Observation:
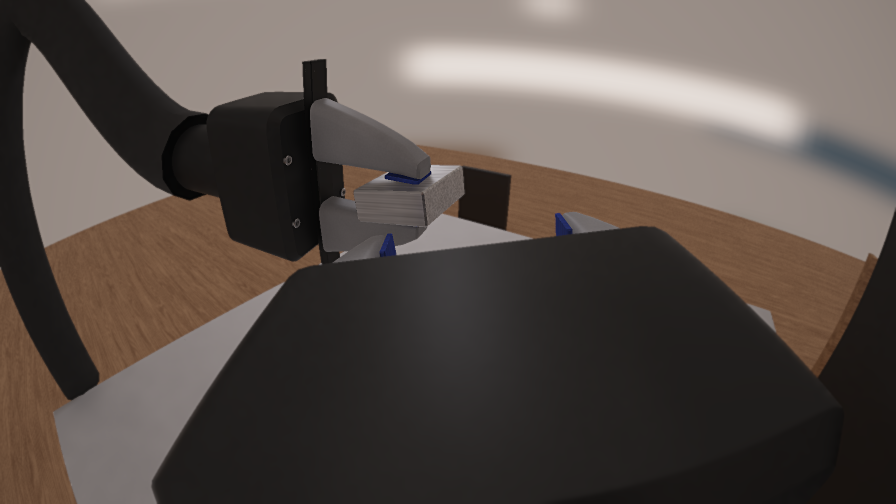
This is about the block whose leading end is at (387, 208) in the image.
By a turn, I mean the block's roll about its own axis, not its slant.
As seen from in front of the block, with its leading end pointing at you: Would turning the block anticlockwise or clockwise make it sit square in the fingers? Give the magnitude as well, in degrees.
clockwise, 10°
